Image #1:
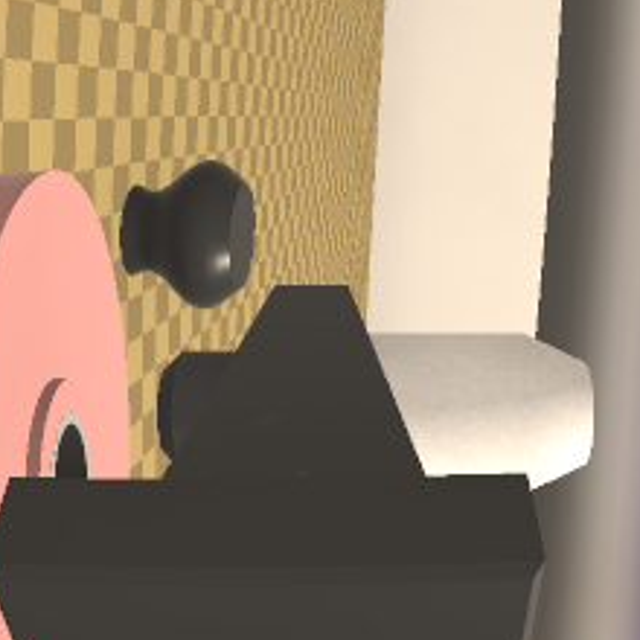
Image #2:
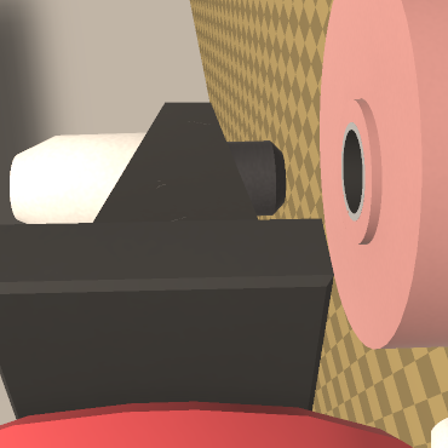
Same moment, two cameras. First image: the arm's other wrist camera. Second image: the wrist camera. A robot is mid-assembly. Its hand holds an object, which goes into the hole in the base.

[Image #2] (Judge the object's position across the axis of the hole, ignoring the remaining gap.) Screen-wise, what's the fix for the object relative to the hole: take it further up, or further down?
Take it further up on the screen.
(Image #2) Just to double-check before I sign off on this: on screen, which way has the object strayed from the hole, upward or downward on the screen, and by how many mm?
Downward, 0.8 mm
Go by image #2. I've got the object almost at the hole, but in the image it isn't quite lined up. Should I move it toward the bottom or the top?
top
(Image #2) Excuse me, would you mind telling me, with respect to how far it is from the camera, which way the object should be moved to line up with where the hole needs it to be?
Nearer the camera
